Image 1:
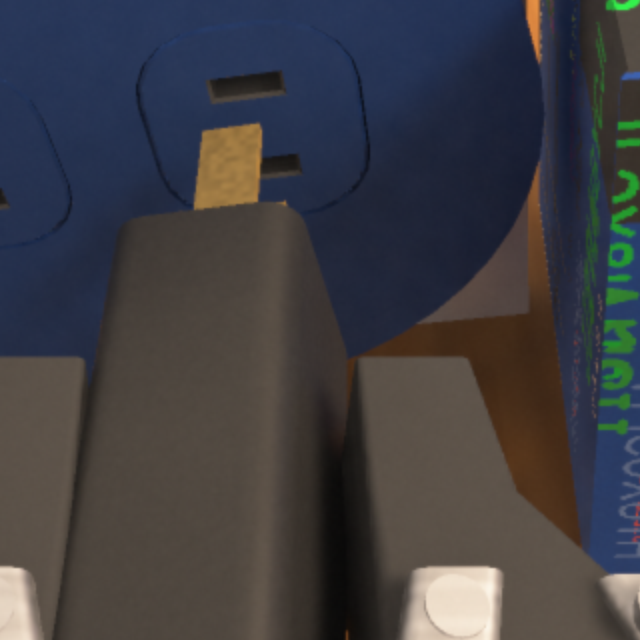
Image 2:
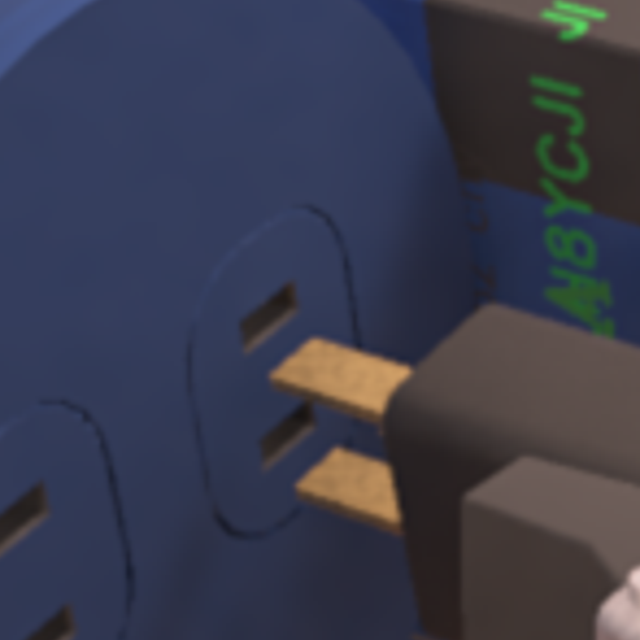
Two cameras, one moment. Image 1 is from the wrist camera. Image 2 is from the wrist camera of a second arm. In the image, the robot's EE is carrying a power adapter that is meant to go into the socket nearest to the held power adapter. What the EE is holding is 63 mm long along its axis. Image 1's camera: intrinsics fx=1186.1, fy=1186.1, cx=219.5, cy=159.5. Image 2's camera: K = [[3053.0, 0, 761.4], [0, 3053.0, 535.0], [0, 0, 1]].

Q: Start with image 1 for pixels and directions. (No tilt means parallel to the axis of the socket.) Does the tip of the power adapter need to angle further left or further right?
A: Further left

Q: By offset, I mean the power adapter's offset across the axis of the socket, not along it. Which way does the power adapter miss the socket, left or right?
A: left

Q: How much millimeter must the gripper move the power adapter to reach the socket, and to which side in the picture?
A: 1.0 mm to the right

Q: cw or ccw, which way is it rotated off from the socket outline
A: ccw

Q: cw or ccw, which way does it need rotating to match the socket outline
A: cw

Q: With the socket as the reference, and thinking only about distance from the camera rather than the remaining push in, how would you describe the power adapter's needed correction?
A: Closer to the camera

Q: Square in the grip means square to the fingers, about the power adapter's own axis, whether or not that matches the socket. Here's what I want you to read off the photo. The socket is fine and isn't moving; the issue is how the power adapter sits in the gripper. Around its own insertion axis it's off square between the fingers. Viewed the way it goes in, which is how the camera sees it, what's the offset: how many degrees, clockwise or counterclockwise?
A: 15 degrees counterclockwise

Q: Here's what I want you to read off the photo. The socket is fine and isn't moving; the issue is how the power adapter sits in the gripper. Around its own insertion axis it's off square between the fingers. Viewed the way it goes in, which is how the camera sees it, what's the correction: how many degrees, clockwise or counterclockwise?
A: 15 degrees clockwise

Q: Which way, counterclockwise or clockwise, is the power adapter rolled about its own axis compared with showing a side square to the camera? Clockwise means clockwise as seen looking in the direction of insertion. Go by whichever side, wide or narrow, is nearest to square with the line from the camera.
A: counterclockwise

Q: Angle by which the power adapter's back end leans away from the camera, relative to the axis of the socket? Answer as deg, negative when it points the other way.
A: 1

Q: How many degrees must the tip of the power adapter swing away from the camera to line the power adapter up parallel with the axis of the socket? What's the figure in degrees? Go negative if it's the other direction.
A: 1
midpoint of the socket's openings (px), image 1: (255, 129)
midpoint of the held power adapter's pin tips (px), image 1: (247, 169)
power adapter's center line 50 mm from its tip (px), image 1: (212, 606)
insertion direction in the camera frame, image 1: [0.02, -0.71, 0.70]
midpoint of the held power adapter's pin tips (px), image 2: (302, 418)
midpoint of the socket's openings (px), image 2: (279, 375)
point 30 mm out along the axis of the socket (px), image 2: (556, 453)
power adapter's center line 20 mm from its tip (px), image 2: (479, 477)
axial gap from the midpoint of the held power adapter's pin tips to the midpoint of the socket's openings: 3.2 mm
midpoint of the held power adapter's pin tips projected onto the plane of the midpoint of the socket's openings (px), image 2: (273, 410)
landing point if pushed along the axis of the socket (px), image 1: (247, 148)

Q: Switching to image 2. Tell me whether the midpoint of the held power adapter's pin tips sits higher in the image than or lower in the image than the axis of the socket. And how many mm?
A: lower, 3.2 mm

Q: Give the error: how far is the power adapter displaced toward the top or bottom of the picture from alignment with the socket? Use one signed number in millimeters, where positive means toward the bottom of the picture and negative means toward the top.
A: +3.2 mm
